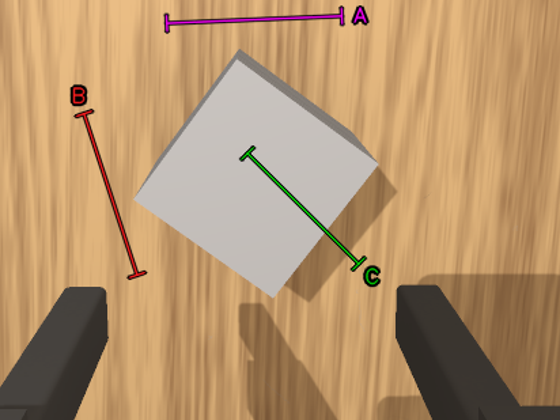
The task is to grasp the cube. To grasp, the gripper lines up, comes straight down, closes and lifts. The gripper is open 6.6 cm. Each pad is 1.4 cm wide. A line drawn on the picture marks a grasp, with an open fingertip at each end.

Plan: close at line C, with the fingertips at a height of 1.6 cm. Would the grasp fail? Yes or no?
Yes
